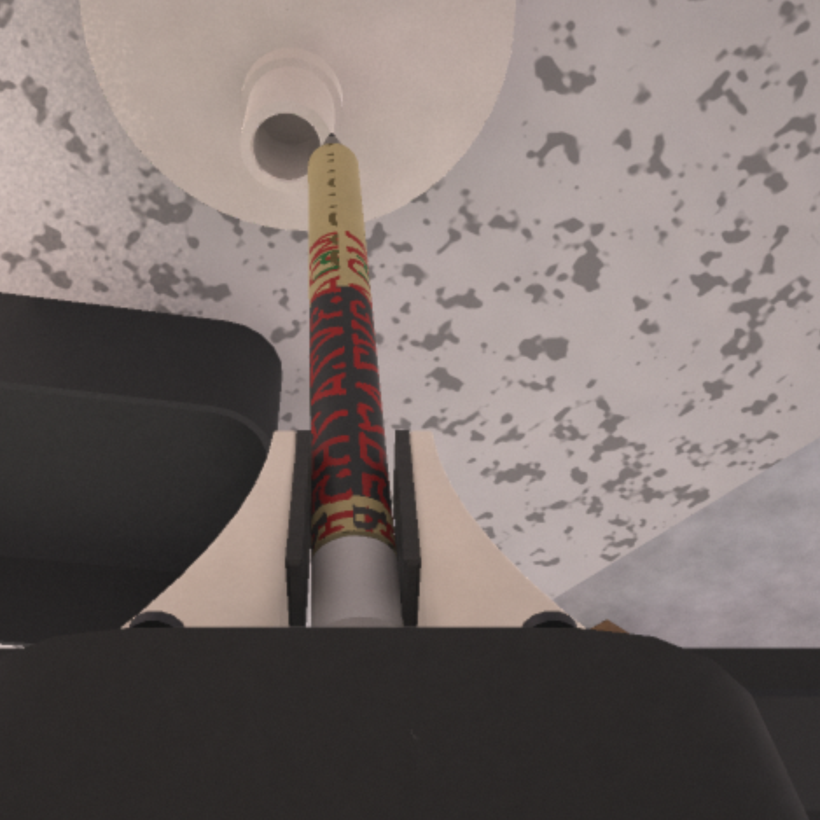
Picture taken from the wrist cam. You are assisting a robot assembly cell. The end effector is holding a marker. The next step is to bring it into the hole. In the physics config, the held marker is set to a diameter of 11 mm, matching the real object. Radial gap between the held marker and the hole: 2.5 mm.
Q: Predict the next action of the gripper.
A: Swing the marker's tail end 2° left, pivoting on its leading end. Move the marker 0.0101 m left and 0.0047 m away from the camera. Then guide it straight in.
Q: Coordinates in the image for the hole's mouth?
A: (286, 148)
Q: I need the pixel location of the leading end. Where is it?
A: (331, 135)
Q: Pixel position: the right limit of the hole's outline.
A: (320, 151)
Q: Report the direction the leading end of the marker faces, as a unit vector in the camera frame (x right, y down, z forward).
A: [-0.04, -0.70, 0.71]
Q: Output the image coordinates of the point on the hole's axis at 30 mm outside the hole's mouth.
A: (279, 209)
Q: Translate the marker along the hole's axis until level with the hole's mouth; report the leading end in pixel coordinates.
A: (331, 133)
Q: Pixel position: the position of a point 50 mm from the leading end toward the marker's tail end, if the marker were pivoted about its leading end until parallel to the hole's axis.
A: (327, 245)
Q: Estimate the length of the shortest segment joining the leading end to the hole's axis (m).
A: 0.0112 m
